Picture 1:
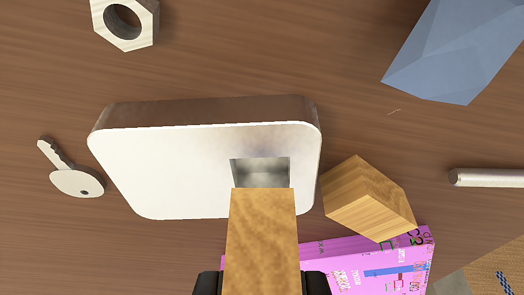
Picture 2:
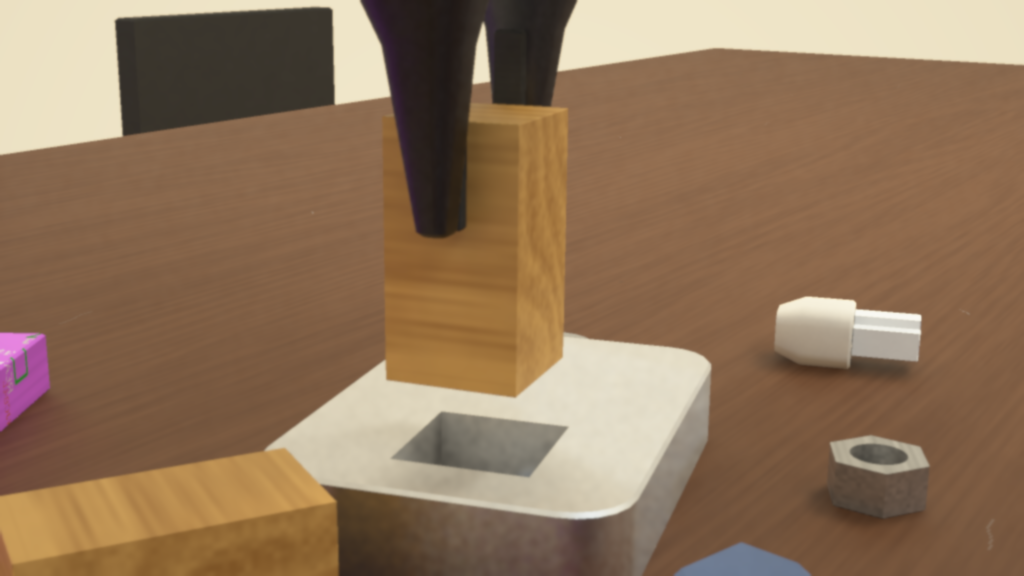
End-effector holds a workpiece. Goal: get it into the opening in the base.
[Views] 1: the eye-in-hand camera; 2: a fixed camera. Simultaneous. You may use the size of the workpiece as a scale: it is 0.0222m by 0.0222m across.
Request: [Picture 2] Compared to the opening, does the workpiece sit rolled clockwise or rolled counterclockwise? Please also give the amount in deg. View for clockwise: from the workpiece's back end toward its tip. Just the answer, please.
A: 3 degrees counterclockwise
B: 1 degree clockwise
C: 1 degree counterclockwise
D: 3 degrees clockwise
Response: D
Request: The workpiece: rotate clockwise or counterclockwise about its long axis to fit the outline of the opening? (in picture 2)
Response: Counterclockwise
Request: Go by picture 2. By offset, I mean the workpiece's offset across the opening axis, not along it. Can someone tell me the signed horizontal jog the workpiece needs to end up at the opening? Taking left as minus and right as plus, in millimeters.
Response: +0.9 mm
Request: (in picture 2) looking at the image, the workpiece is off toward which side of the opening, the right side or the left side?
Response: the left side
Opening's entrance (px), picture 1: [261, 176]
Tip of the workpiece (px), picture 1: [262, 204]
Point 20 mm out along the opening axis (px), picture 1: [261, 220]
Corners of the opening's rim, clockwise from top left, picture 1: [229, 158], [290, 156], [289, 191], [236, 193]
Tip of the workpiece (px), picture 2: [476, 369]
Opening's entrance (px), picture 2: [482, 442]
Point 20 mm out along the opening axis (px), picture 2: [482, 327]
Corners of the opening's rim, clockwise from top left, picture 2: [389, 458], [441, 411], [569, 426], [529, 477]
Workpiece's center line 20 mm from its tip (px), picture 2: [477, 250]
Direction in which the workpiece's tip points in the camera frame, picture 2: [-0.01, 0.97, 0.25]
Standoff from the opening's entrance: 12.9 mm
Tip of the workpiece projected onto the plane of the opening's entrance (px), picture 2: [476, 442]
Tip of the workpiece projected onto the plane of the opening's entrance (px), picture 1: [262, 177]
